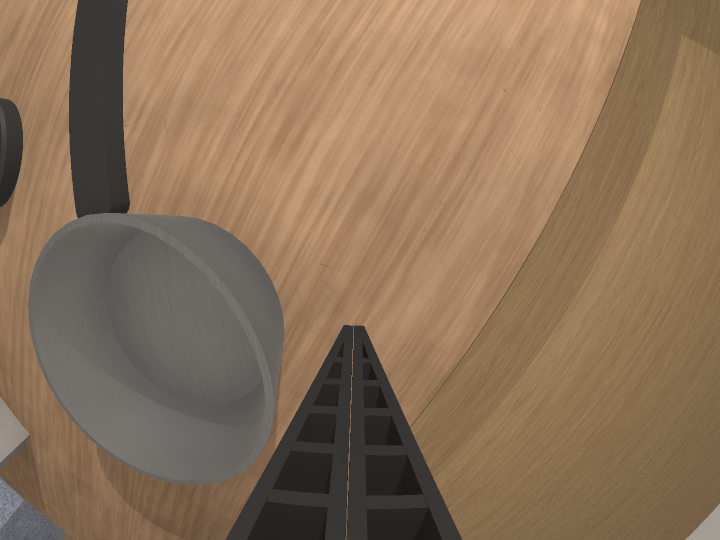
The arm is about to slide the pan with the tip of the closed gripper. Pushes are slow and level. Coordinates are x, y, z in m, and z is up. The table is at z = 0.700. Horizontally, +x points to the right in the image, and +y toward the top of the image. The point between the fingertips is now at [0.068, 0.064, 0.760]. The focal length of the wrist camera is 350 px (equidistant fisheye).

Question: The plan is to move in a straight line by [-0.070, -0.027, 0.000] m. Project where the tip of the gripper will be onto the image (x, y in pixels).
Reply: [193, 389]

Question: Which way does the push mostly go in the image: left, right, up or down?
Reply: left

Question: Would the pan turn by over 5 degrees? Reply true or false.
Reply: true

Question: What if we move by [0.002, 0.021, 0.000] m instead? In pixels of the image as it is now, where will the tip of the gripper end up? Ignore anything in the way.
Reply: [357, 287]

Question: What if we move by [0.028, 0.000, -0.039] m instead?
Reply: [412, 304]
